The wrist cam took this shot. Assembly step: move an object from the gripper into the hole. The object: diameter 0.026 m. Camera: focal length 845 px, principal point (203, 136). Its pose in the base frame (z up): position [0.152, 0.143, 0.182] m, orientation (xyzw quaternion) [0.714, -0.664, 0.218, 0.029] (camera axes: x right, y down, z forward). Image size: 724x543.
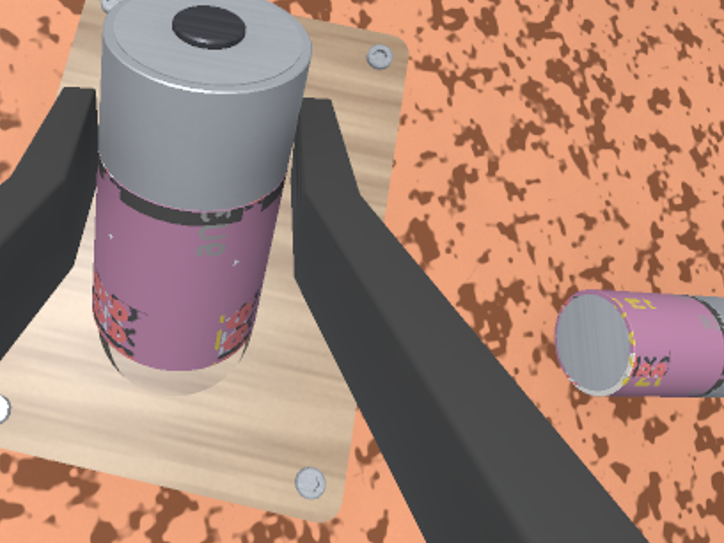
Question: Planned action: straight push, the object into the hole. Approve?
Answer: Not yet. Tilt the object's tail end 5 degrees to the left and 33 degrees toward the bottom of the picture, pivoting on its tip. Then slide it straight in.
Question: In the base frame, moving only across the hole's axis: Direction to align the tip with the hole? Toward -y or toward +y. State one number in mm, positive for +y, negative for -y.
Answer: -0.1
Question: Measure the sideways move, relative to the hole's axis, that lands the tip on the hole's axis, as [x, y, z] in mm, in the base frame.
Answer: [0.0, -0.1, 0.0]
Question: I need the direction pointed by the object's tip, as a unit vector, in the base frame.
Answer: [-0.60, -0.19, -0.77]
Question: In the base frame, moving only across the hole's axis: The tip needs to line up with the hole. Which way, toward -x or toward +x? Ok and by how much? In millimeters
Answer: 0.0 mm
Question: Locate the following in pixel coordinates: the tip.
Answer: (174, 305)
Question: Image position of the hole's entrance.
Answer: (175, 314)
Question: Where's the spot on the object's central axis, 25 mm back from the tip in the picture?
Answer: (189, 185)
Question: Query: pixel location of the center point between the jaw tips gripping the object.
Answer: (195, 136)
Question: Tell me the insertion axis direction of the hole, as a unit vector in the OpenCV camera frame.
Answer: [-0.02, 0.34, 0.94]
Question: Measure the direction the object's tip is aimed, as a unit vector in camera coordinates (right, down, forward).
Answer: [-0.11, 0.79, 0.60]
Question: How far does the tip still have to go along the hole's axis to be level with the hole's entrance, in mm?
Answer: Unclear from nearly end-on: probably 7 to 23 mm. A look from the side would help.
